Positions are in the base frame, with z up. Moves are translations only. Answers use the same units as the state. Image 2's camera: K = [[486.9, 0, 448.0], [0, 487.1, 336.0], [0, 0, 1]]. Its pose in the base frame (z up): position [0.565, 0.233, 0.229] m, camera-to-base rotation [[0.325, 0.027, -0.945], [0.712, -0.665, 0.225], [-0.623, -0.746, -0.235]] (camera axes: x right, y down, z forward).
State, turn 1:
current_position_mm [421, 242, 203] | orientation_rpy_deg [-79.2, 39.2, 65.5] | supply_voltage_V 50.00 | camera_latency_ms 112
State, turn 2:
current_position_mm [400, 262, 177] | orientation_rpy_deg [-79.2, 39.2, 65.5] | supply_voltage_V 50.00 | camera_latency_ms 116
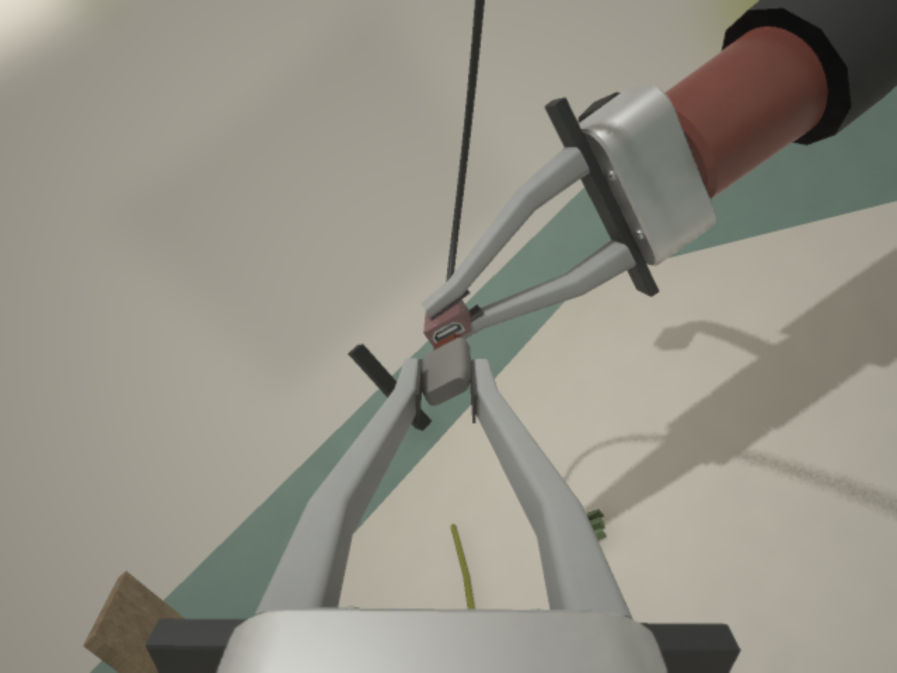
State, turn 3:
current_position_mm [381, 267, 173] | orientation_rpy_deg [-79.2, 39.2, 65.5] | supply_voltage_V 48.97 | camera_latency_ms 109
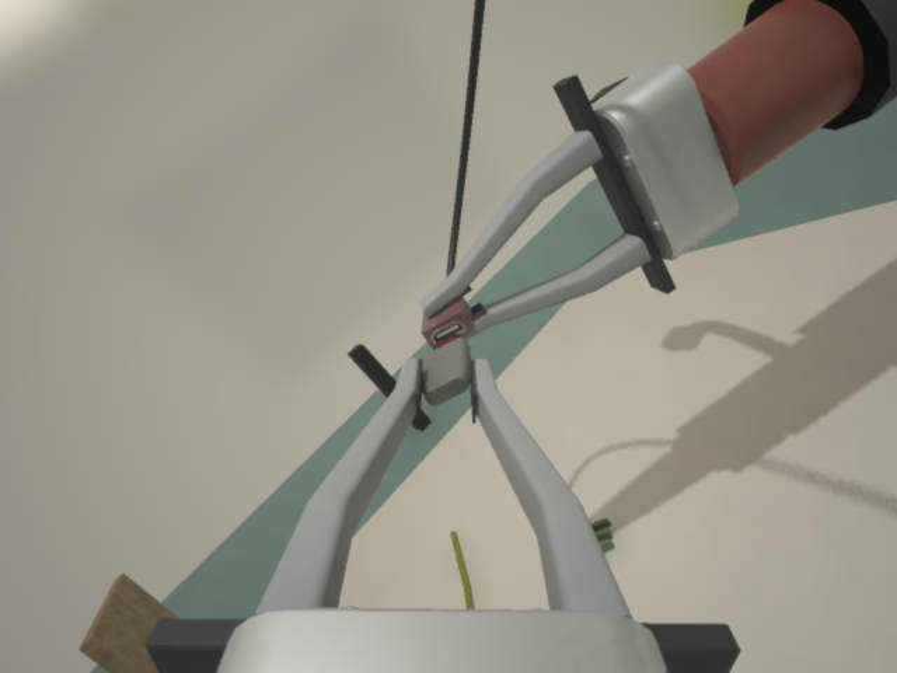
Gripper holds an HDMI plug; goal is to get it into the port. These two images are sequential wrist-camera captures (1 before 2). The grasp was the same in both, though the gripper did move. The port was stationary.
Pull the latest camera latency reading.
109 ms
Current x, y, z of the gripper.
[381, 267, 173]
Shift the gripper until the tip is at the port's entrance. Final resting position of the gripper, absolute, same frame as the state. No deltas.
[373, 272, 174]
